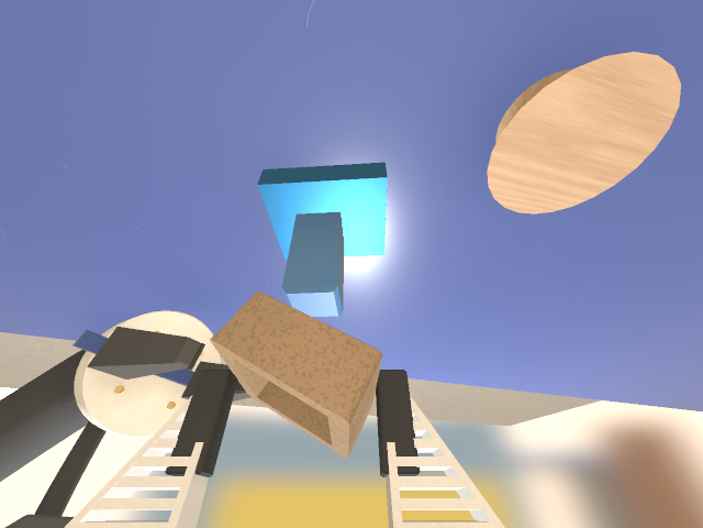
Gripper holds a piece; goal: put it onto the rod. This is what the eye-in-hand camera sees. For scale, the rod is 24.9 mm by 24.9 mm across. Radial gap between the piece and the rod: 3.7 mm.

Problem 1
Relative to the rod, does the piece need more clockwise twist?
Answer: No.
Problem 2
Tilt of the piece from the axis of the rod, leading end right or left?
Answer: right
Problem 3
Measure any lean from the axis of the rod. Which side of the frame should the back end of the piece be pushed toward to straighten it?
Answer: Right
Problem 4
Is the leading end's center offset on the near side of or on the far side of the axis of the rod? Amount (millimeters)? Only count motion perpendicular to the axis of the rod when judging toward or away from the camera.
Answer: 18.5 mm to the near side
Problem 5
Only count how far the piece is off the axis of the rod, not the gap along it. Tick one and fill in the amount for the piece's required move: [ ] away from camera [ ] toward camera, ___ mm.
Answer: Away from camera, 18.5 mm
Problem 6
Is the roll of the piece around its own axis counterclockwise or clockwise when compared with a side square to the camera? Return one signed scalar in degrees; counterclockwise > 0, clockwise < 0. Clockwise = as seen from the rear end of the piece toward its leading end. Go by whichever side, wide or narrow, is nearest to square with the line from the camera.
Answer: +18
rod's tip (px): (314, 305)
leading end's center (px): (319, 352)
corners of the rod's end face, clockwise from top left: (286, 293), (333, 292), (338, 316), (296, 317)
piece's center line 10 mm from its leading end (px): (302, 378)
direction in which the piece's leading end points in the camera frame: [0.47, -0.63, 0.62]
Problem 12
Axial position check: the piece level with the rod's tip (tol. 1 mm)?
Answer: no
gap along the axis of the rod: 30.3 mm
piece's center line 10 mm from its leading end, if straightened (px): (317, 382)
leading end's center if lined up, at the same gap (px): (307, 371)
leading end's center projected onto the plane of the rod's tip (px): (324, 282)
